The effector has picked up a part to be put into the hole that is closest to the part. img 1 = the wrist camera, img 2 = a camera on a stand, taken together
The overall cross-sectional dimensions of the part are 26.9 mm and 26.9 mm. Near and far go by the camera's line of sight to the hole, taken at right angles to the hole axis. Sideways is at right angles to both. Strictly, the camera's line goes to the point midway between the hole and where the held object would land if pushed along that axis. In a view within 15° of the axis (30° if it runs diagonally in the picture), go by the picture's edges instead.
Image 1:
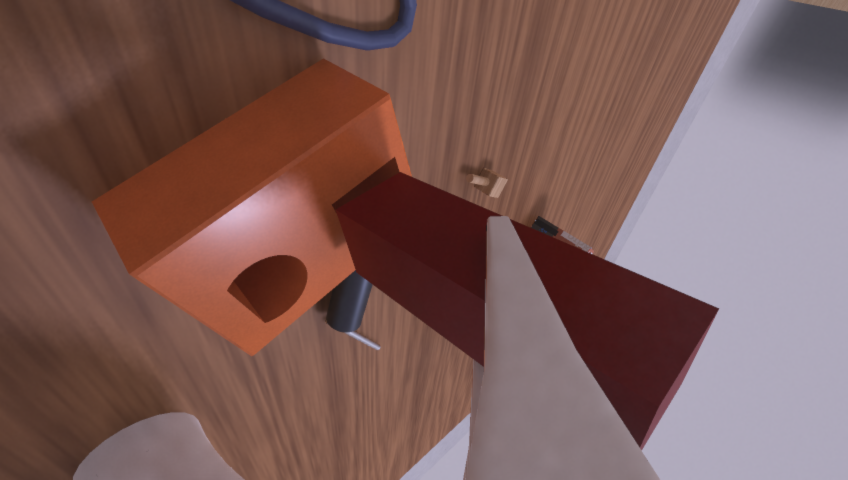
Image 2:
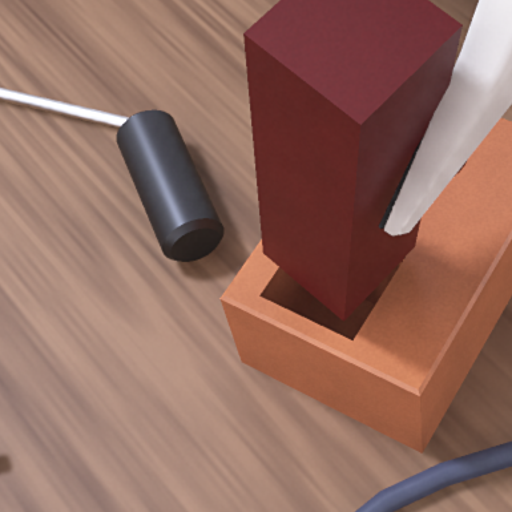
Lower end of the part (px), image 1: (378, 222)
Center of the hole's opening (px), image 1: (375, 206)
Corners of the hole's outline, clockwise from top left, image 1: (331, 204), (394, 156), (410, 207), (357, 251)
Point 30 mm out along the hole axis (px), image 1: (432, 252)
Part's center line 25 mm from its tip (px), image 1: (428, 252)
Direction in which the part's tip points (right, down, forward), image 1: [-0.69, -0.39, 0.61]
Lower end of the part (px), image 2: (339, 250)
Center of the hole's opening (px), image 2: (332, 276)
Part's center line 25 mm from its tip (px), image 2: (342, 206)
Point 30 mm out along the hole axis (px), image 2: (322, 210)
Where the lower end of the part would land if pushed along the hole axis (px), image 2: (341, 263)
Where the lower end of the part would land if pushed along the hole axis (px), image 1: (366, 213)
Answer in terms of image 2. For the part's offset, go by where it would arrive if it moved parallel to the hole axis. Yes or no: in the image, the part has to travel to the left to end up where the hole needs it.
Yes
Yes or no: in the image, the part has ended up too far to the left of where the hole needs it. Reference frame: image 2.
No
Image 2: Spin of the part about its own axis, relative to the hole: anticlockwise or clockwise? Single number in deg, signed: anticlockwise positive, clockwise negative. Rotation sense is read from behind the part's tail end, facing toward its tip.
-12
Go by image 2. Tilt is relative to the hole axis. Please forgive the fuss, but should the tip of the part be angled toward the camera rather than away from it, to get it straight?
Yes
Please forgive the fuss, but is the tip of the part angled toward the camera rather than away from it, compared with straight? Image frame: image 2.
No
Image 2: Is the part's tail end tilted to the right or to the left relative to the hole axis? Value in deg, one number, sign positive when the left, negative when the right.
-5
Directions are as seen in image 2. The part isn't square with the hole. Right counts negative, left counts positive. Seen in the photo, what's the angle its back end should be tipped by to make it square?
5°
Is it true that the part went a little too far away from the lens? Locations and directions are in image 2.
Yes
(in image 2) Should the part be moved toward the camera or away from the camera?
toward the camera
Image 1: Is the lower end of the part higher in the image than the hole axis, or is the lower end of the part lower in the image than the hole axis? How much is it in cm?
0.39 cm lower
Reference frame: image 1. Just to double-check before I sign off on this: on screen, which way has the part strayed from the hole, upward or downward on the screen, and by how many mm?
Downward, 3.9 mm
